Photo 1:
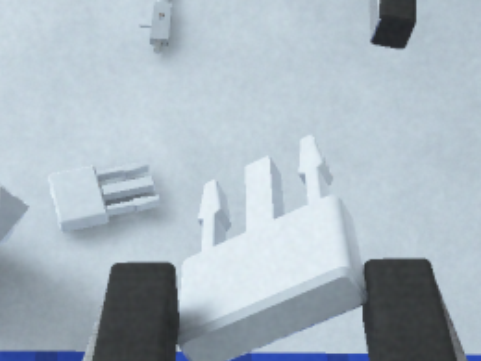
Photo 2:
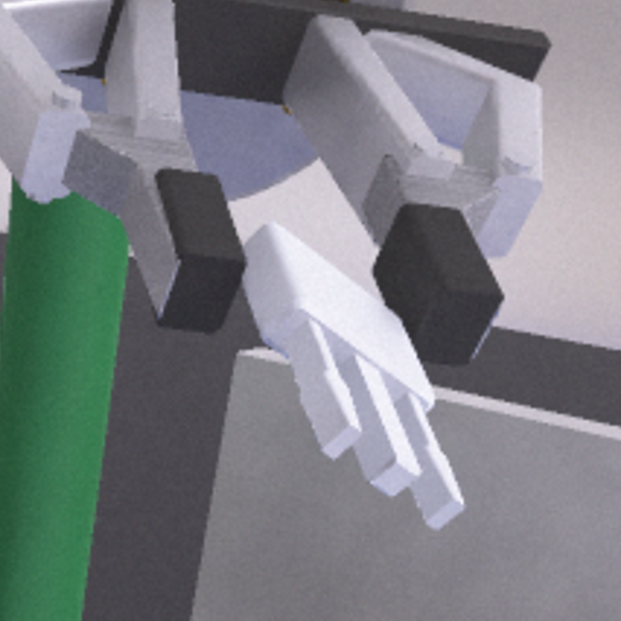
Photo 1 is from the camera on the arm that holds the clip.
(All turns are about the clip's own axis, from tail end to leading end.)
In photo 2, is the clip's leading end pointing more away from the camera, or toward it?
toward
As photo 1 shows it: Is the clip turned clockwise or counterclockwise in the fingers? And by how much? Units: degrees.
26.3° counterclockwise
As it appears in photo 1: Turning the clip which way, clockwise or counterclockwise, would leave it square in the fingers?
clockwise
